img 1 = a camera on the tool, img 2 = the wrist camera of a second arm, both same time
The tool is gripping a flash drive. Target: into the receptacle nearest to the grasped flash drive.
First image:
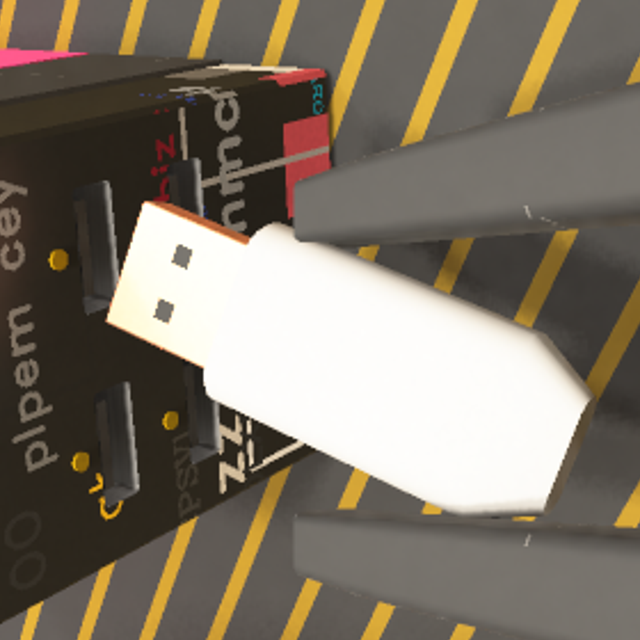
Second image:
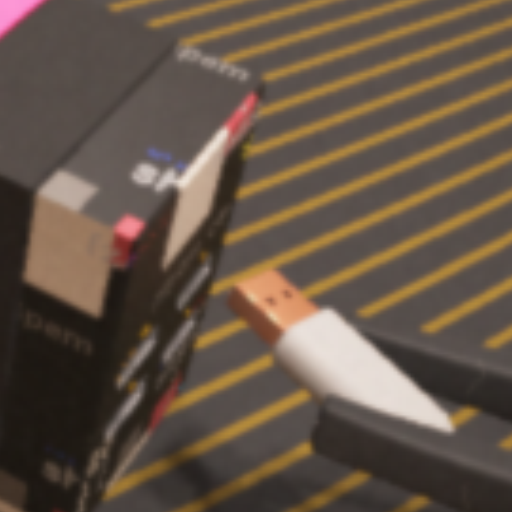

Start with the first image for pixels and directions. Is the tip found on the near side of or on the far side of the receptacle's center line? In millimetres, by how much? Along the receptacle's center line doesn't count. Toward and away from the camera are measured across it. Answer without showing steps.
Near side, 3.7 mm

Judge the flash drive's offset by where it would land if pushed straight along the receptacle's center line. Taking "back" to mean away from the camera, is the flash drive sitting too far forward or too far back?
too far forward

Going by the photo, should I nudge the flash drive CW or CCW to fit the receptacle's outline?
Nudge it 17.0° CCW.

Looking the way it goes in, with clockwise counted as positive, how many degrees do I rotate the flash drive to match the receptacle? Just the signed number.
-17.0

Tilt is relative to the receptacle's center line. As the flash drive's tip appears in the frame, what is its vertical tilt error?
Tip tilted up

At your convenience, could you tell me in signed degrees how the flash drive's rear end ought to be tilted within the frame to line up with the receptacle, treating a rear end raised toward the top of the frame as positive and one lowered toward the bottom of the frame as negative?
+13.4°

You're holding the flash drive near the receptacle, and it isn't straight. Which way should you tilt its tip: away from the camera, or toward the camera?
away

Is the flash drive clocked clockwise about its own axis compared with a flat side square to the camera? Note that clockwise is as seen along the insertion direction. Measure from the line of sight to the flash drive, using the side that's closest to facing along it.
No

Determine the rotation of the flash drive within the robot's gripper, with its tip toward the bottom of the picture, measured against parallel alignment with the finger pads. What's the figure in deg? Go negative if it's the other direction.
-22.9
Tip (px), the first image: (136, 261)
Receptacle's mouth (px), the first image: (97, 247)
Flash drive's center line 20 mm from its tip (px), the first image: (316, 342)
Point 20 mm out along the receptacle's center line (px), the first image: (254, 271)
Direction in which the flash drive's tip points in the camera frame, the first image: [-0.85, -0.39, 0.36]
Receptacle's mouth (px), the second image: (196, 280)
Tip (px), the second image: (248, 285)
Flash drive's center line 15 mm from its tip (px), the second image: (312, 344)
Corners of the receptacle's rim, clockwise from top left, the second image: (214, 248), (208, 270), (176, 312), (182, 291)
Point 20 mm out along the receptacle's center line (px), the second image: (300, 331)
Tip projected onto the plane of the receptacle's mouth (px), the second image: (201, 263)
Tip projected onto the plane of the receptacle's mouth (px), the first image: (68, 251)

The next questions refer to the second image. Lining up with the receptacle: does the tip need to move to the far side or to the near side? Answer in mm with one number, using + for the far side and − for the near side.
2.3

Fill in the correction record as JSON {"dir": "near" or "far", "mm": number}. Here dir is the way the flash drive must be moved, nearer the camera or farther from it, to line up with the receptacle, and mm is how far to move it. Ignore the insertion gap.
{"dir": "far", "mm": 2.3}
